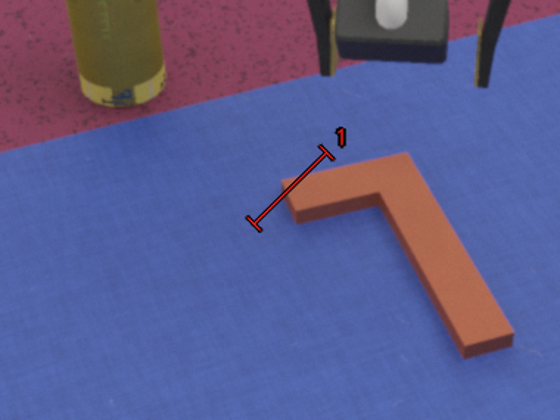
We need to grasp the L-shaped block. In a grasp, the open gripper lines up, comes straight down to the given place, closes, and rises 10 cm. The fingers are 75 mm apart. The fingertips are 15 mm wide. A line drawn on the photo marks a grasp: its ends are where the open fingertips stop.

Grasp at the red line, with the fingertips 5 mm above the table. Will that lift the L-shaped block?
No
